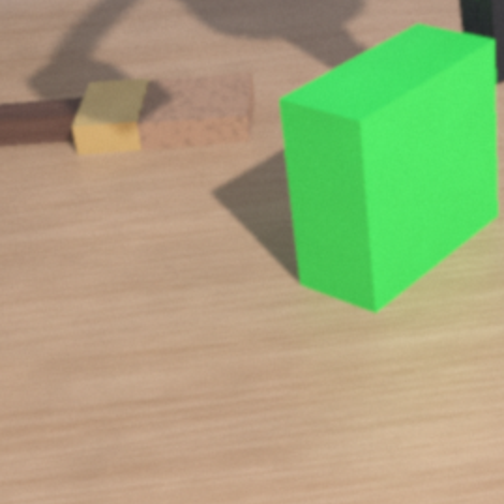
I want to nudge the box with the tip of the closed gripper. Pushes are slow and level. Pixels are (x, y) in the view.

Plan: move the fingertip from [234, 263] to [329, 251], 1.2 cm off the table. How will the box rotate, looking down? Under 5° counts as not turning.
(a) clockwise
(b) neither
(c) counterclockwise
c
